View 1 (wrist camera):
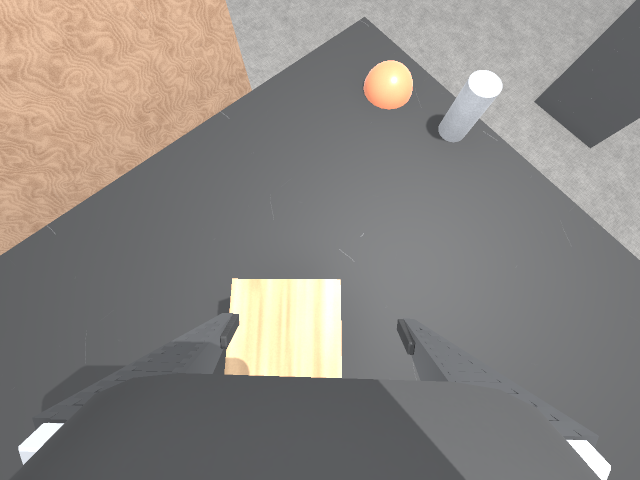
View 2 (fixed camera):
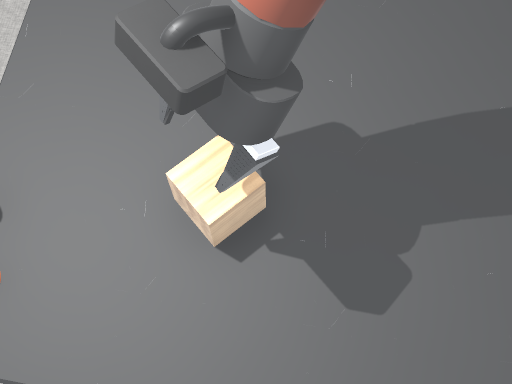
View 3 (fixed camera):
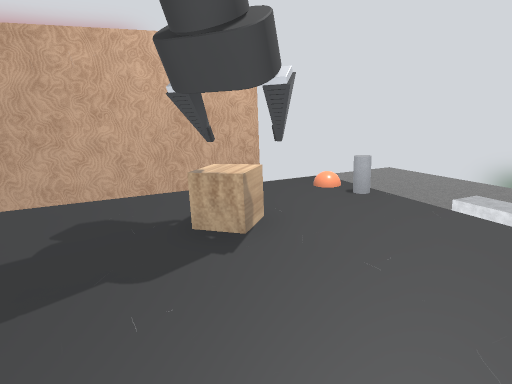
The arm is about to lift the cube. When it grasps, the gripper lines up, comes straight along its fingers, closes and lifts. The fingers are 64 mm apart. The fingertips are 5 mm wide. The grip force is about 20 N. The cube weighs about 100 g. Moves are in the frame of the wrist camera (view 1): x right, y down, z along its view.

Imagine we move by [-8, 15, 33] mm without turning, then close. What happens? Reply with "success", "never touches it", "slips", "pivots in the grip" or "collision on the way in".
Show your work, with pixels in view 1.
Open fingertips: [240, 330] and [363, 334]
Their height above the table: 47 mm
Way in: a finger hits the cube at [226, 347].
Answer: collision on the way in

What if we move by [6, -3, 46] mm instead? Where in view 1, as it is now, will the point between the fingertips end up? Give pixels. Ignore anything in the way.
[329, 293]
